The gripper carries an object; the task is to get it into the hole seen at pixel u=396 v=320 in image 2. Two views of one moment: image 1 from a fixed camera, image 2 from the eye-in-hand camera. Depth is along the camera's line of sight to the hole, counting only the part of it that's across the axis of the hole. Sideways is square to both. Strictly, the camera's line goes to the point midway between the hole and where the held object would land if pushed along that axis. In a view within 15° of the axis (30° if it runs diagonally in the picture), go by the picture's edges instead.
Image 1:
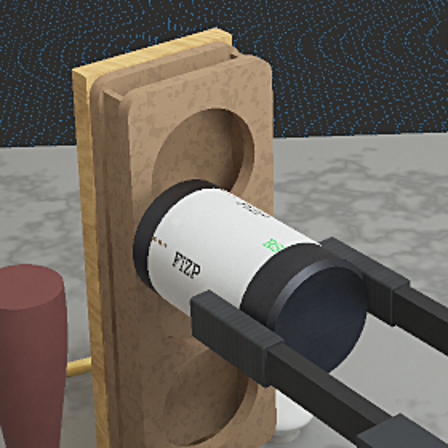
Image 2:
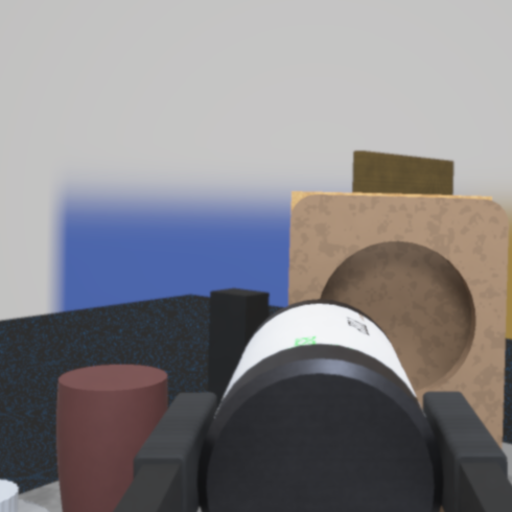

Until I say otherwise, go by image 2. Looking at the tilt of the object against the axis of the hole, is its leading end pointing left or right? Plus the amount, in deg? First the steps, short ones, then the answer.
Leading end at (319, 376)
50 mm back along its center line: (319, 436)
If it were straight, that would be at (319, 436)
The difference has a component of 0.0 px left
At about 4.81 px/mm, that's 0.0 / 4.81 = 0.0 mm
Its rear end leans asin(0.0 / 50) = 0° that way
=> 0°

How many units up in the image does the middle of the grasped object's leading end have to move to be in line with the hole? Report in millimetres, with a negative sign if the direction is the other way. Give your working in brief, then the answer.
Leading end at (319, 376), hole at (396, 320)
Gap along the axis ≈ 15.0 mm
Pushed straight in, it lands at (319, 363)
Its miss has a component of 43.2 px down in the image
Scale that way ≈ 3.38 px/mm
Offset = 43.2 / 3.38 = 12.8 mm
=> 12.8
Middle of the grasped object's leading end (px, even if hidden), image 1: (179, 234)
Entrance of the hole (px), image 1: (204, 169)
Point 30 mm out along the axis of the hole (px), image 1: (255, 197)
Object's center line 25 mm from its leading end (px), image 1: (222, 261)
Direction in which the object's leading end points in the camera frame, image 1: [-0.56, -0.29, 0.78]
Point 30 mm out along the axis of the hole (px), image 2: (408, 341)
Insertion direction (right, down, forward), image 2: [0.00, -0.02, 1.00]
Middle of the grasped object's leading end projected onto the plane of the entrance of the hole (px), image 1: (155, 219)
